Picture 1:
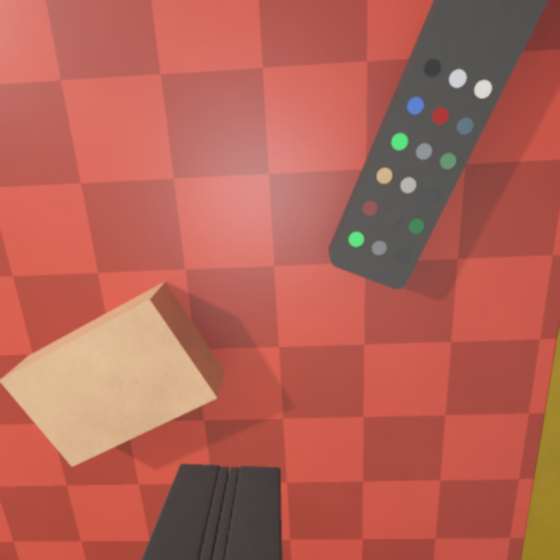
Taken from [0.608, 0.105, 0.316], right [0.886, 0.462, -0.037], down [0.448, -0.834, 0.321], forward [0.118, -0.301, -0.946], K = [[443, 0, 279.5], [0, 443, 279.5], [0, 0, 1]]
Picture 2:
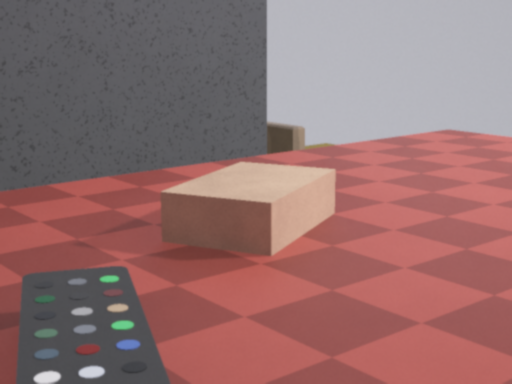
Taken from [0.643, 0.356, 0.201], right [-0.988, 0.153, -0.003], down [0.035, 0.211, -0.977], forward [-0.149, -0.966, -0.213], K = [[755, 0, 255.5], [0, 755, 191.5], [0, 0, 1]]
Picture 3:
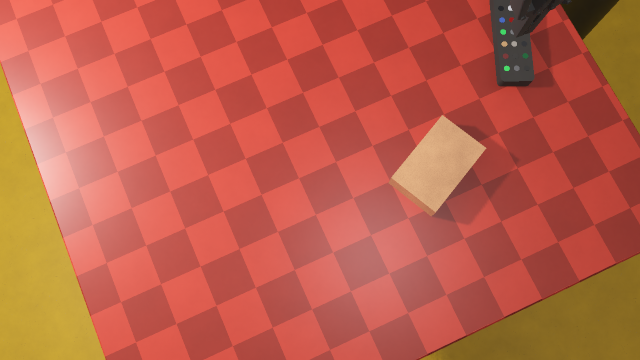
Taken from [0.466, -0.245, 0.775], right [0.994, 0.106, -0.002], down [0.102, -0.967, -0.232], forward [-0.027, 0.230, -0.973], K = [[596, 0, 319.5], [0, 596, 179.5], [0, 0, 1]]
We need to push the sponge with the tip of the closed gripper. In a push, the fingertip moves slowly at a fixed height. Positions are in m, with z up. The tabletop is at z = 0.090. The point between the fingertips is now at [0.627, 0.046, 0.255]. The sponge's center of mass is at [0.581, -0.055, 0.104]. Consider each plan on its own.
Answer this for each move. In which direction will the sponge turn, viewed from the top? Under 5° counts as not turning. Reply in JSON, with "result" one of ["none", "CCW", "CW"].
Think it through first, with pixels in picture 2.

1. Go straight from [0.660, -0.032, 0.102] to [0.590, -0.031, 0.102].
Center of mass: [254, 203]
Path: [110, 221] to [243, 216]
Looking along the push, its line passes 0.024 m right of the center of mass.
Pushing on the right turns it counterclockwise.
Answer: {"result": "CCW"}

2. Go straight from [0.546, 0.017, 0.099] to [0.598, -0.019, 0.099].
Center of mass: [254, 203]
Path: [348, 243] to [232, 228]
Looking along the push, its line passes 0.039 m left of the center of mass.
Pushing on the left turns it clockwise.
Answer: {"result": "CW"}

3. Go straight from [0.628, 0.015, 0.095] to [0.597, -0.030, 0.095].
Center of mass: [254, 203]
Path: [178, 257] to [231, 230]
The line of the push goes through the center of mass.
That leaves almost no lever to turn it.
Answer: {"result": "none"}
